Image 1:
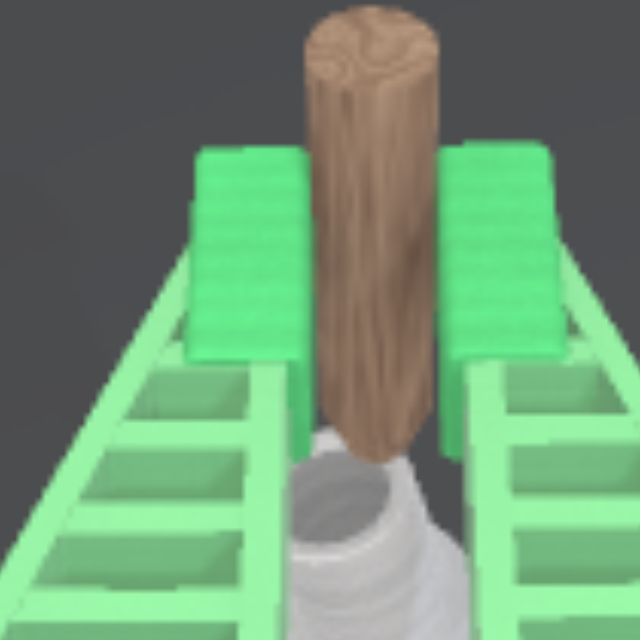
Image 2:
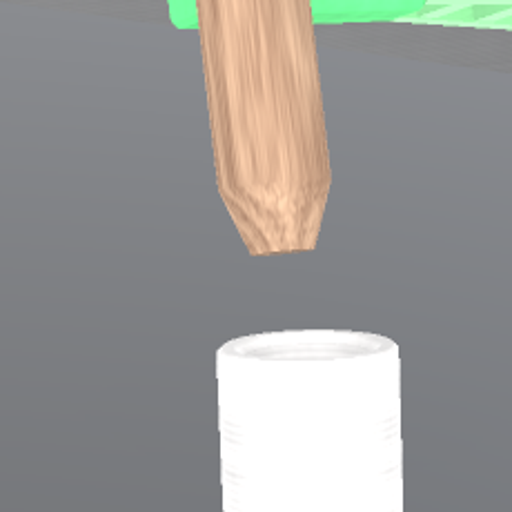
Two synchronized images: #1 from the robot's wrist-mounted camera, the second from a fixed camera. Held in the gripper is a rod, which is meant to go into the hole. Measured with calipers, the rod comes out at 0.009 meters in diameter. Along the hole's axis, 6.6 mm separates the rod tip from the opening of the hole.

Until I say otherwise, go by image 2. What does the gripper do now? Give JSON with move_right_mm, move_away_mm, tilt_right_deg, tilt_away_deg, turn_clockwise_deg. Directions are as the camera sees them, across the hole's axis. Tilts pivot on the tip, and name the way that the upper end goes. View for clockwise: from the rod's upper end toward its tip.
{"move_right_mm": 1.7, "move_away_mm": -5.4, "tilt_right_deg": 5, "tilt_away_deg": -12, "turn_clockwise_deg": 0}
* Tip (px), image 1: (376, 439)
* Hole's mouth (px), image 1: (330, 490)
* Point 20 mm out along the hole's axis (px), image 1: (266, 337)
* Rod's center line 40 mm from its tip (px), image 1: (371, 71)
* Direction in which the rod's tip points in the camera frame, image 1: [0.02, 0.69, 0.72]
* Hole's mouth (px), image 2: (307, 345)
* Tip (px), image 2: (282, 252)
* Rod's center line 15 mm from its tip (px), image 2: (260, 64)
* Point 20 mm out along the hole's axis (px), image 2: (299, 90)
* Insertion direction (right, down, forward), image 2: [0.00, 0.97, 0.25]
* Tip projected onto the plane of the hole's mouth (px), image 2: (285, 333)
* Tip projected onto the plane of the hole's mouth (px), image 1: (394, 487)
